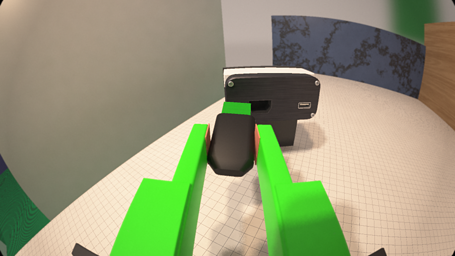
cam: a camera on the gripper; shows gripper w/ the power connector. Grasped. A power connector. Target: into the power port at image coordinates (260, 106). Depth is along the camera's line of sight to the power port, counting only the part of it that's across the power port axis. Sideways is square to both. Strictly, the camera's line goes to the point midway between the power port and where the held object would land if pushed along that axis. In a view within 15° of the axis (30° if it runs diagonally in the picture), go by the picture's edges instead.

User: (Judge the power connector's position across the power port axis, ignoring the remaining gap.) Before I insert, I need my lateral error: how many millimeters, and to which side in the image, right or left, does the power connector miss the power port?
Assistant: 18.1 mm, left
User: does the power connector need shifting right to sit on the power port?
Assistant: yes
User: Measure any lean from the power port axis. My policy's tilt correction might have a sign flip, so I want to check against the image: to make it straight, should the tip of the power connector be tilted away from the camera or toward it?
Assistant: The tip should be tilted away from the camera.
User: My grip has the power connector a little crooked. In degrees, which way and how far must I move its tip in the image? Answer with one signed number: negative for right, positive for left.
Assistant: 14°
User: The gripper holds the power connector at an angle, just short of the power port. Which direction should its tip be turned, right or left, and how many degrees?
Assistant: Left, 14 degrees
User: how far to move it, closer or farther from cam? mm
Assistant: farther, 14.7 mm
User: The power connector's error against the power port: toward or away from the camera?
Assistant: Toward
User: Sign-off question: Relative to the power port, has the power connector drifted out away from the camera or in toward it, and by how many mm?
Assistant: In toward the camera, 14.7 mm
